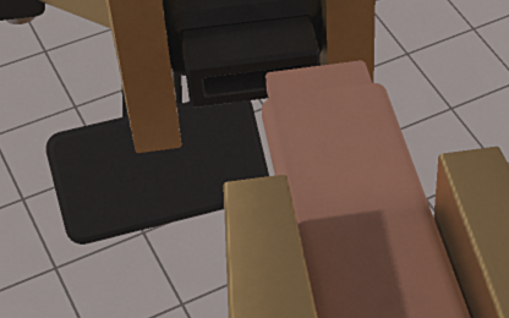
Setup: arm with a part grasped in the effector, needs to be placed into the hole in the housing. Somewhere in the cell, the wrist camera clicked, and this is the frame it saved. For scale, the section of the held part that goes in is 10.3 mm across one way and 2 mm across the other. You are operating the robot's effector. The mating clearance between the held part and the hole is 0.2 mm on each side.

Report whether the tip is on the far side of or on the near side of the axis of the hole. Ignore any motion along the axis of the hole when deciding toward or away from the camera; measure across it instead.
near side
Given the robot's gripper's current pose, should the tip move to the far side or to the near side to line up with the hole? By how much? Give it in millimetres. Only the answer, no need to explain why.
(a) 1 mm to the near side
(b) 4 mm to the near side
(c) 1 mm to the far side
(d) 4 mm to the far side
c
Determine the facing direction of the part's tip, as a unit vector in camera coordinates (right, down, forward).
[-0.17, -0.64, 0.75]
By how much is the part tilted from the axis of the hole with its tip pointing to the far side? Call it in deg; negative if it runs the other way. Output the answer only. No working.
1
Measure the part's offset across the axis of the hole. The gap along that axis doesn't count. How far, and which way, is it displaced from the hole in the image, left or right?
6 mm right
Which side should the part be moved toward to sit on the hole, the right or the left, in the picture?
left
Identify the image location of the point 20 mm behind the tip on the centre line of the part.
(354, 206)
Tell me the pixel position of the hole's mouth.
(254, 81)
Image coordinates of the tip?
(315, 73)
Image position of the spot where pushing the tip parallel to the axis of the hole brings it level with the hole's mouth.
(311, 59)
